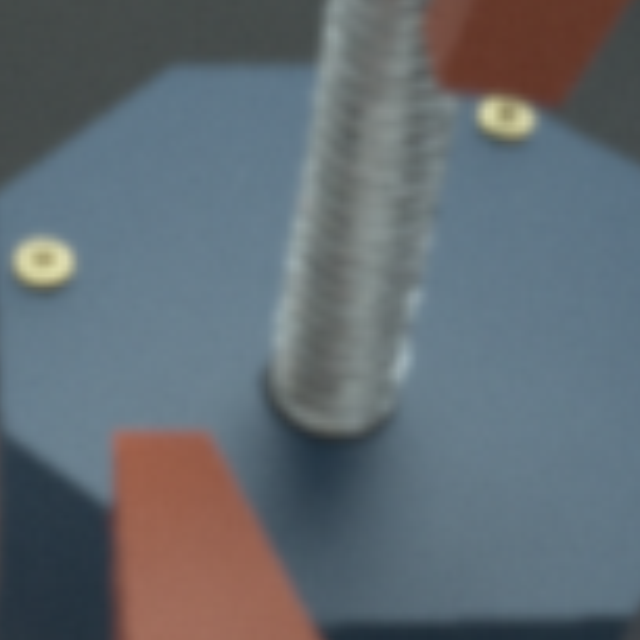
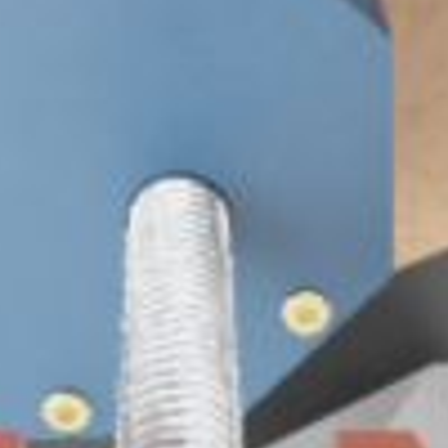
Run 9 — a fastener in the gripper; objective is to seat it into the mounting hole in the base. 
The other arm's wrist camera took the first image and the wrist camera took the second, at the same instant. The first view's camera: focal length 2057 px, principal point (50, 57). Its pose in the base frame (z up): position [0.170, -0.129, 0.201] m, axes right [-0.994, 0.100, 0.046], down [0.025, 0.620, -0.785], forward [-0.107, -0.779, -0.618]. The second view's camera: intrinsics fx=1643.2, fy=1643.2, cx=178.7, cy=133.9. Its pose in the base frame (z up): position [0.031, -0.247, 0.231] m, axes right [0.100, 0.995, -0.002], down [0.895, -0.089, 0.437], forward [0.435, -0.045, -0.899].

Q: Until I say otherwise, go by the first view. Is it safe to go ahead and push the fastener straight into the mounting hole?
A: Yes. It's lined up and straight, so slide it straight in.
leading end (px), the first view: (332, 388)
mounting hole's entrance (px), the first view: (329, 390)
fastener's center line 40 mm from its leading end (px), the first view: (397, 47)
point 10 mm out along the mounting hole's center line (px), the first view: (344, 313)
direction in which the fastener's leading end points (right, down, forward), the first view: [-0.05, 0.78, 0.62]
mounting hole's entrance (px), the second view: (179, 219)
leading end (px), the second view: (178, 219)
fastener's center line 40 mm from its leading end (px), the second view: (178, 418)
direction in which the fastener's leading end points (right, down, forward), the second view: [0.00, -0.44, 0.90]
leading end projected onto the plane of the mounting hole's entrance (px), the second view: (178, 218)
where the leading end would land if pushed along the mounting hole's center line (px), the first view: (331, 389)
